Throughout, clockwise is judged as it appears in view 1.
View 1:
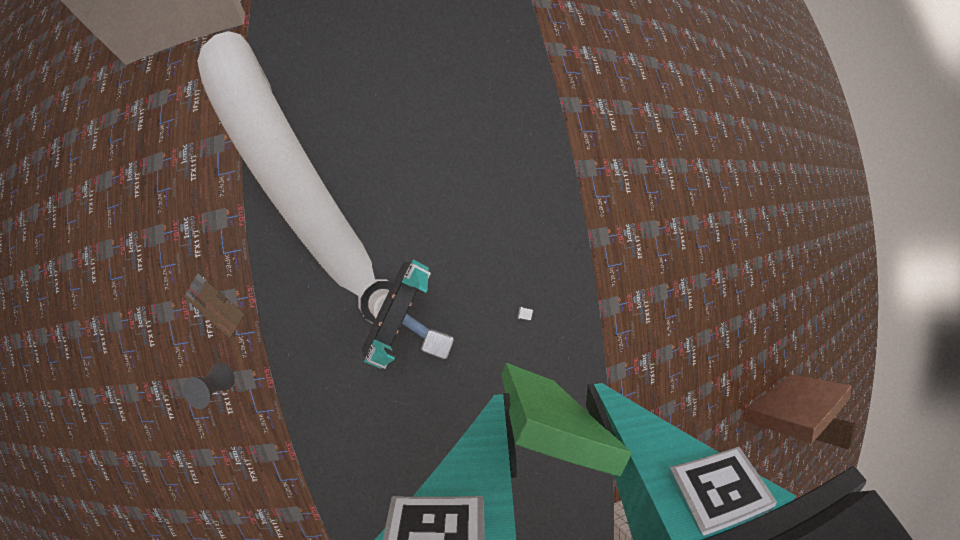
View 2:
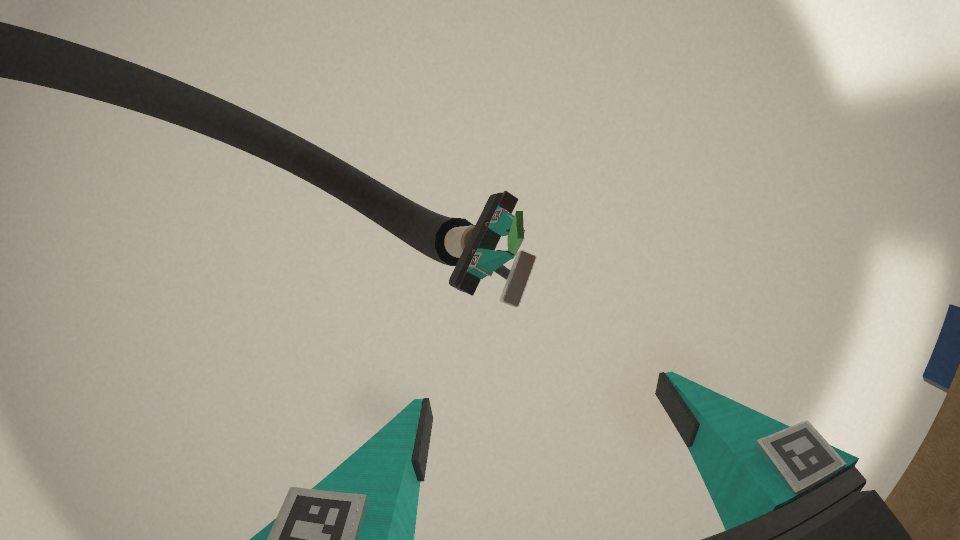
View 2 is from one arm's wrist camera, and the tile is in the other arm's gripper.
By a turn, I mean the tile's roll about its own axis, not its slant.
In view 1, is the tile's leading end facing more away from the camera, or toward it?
Away
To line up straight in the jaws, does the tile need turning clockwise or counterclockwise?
Counterclockwise
